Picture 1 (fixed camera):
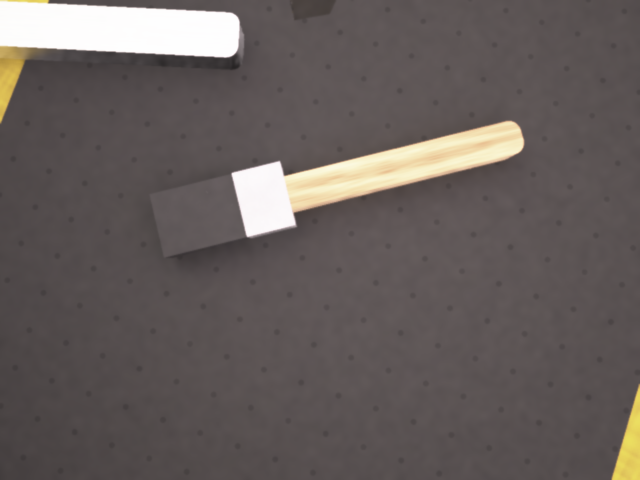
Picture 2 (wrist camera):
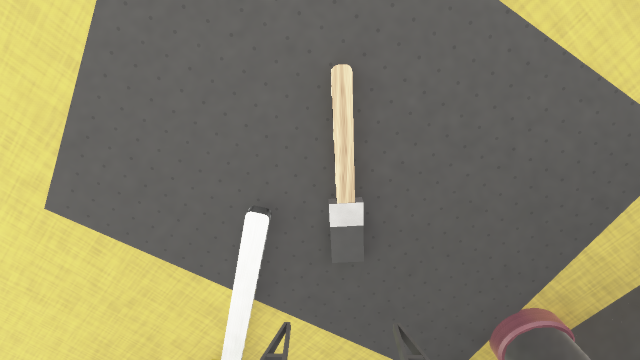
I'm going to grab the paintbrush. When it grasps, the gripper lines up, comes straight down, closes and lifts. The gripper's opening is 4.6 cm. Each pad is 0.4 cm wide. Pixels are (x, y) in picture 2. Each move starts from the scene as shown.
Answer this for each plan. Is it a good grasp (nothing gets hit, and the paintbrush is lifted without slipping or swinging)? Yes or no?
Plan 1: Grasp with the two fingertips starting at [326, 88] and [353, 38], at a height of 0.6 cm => No
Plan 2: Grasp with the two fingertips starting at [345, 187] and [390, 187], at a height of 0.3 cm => No
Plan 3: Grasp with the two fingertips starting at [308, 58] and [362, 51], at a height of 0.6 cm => No
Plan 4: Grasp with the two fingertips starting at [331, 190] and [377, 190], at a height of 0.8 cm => Yes
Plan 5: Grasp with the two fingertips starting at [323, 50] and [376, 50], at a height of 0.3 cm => No
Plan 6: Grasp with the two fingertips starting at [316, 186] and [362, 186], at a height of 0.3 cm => Yes
